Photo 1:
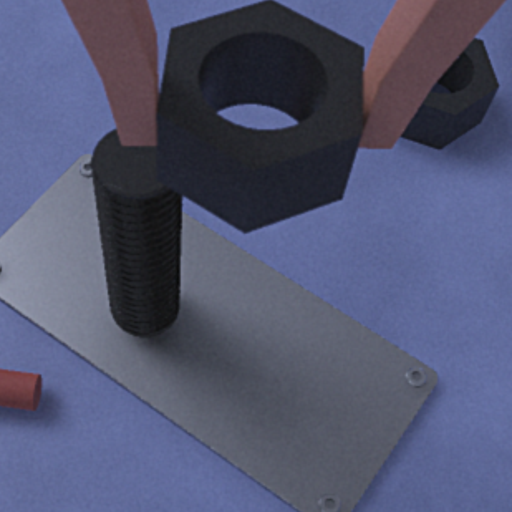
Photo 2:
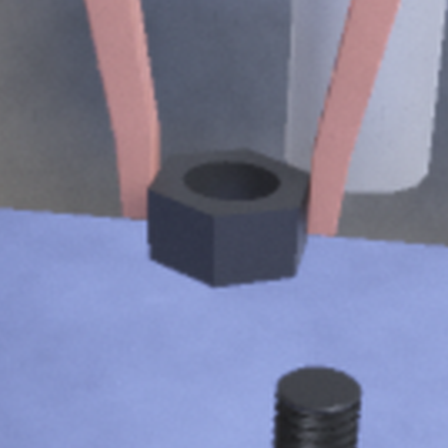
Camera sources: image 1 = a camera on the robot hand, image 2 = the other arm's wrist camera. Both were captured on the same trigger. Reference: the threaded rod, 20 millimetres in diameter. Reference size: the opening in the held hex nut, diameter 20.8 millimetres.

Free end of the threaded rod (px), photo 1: x=137, y=158
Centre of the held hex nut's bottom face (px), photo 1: x=253, y=149
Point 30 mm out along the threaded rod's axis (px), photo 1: x=131, y=54
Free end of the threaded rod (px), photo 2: x=319, y=386
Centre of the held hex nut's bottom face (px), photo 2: x=230, y=250
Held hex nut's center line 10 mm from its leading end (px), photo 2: x=231, y=210
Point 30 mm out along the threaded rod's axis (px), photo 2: x=328, y=265
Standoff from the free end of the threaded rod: 24 mm
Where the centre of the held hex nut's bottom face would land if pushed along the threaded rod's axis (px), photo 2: x=227, y=344
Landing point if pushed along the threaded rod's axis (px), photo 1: x=242, y=223

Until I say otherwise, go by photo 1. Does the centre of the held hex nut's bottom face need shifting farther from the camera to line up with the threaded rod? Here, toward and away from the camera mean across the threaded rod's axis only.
Yes

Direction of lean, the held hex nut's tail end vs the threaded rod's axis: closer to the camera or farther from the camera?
Farther

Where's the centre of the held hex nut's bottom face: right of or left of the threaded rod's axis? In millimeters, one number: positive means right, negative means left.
22

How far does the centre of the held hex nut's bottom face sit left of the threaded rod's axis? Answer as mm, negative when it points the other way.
-22
